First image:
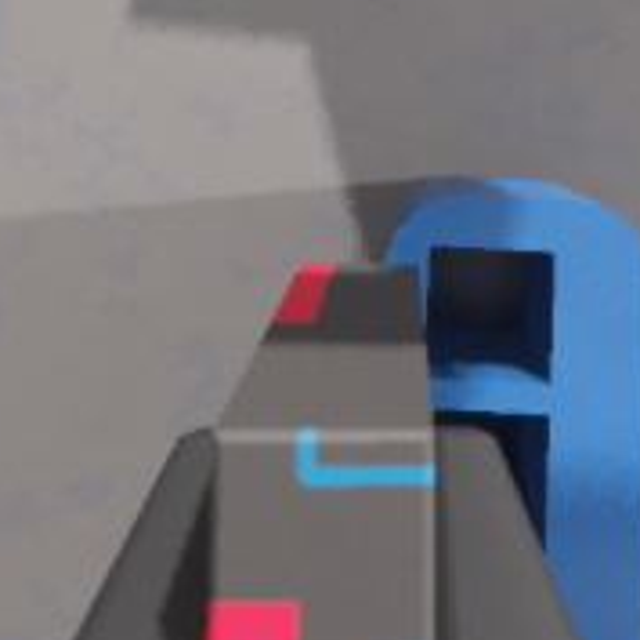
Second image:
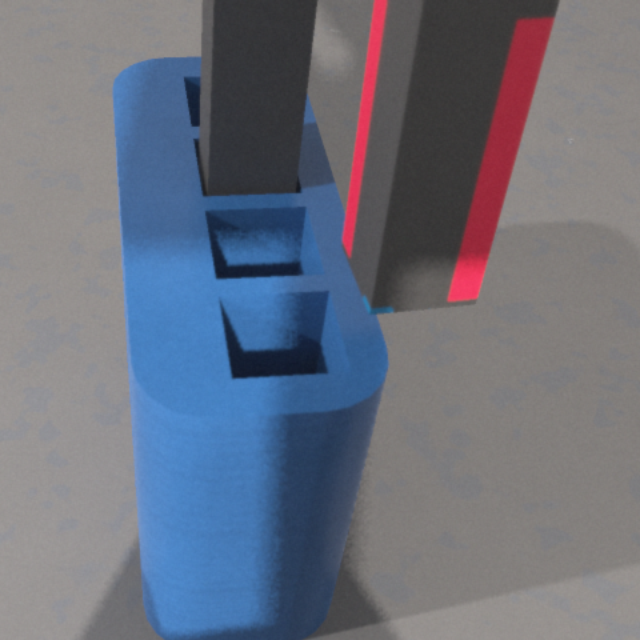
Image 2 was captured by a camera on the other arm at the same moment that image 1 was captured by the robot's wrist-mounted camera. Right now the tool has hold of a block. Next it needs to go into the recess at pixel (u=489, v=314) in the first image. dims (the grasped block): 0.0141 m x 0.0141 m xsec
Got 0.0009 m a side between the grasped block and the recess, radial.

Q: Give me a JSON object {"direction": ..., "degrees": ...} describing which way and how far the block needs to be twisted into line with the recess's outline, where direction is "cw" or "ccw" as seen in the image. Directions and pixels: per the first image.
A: {"direction": "cw", "degrees": 3}

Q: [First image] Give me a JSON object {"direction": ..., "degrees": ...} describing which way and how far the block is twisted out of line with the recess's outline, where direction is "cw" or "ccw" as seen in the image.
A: {"direction": "ccw", "degrees": 3}

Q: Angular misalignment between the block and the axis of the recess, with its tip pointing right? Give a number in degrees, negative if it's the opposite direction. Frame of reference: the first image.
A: -1

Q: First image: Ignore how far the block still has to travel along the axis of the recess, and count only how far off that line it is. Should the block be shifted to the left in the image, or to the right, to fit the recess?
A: It should be shifted to the right.

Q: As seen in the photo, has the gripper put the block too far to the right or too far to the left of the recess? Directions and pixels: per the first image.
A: It has put it too far to the left.

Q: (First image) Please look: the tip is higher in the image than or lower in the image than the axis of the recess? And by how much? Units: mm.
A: 0.0 mm

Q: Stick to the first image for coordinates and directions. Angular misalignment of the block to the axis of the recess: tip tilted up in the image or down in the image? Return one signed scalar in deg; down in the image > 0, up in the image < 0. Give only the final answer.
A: -2

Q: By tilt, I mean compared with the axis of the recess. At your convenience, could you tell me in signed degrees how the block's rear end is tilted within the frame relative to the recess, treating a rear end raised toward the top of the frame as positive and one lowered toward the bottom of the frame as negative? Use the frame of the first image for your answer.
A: -2°
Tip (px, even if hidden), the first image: (359, 324)
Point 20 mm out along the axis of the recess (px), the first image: (498, 339)
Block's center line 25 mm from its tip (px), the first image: (351, 370)
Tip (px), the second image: (406, 277)
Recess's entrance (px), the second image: (282, 332)
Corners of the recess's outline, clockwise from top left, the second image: (218, 296), (329, 290), (351, 372), (231, 379)
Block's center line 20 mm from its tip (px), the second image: (432, 144)
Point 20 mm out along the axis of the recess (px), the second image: (296, 215)
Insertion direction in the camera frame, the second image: [-0.04, 0.66, 0.75]
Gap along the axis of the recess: 8.3 mm
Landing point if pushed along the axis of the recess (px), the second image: (395, 322)
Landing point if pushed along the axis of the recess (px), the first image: (362, 314)

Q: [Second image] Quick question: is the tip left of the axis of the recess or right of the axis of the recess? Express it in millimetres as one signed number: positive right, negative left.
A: 14.9

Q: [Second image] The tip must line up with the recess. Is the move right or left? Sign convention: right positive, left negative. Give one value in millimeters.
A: -14.9
